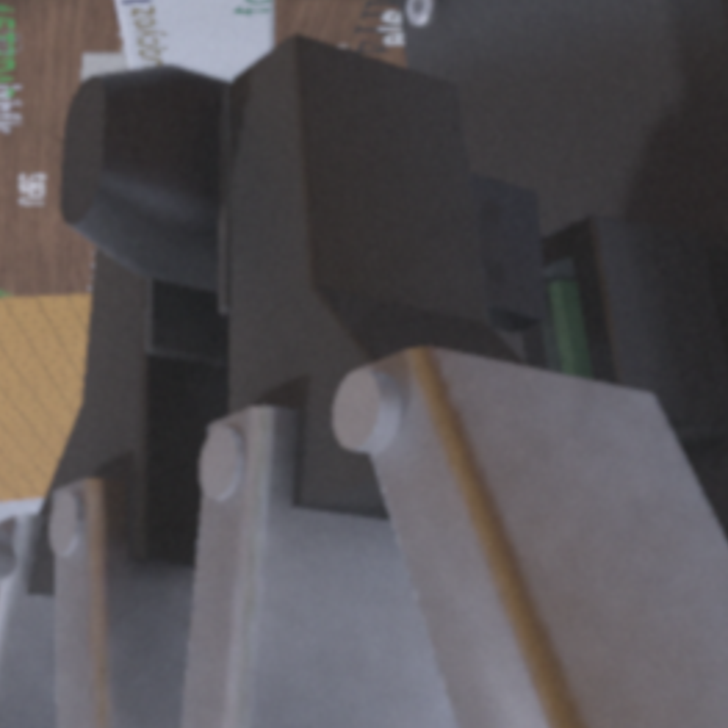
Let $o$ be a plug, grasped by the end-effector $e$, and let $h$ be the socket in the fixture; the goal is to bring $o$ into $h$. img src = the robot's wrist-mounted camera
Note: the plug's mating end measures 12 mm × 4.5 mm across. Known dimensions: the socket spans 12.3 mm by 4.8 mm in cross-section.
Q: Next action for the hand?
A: Tilt the plug's back end 4° toward the bottom of the picture and 4° to the near side, pivoting on its tip. Move the plug 0.55 cm toward the bottom of the picture and 0.23 cm to the near side. Then slide it straight in.
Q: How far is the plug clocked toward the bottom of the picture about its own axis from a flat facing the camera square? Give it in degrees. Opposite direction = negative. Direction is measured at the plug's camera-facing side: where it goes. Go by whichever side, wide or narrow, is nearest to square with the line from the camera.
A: -27
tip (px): (526, 262)
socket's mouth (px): (563, 331)
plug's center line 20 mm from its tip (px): (338, 214)
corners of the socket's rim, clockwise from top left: (533, 272), (571, 255), (595, 393), (554, 407)
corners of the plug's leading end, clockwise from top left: (505, 207), (539, 190), (549, 321), (513, 335)
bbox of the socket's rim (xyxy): [533, 255, 595, 407]
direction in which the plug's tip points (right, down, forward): [0.84, 0.22, 0.50]
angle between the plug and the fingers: 90°
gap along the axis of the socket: 0.32 cm
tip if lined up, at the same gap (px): (536, 327)
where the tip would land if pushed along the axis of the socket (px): (552, 266)
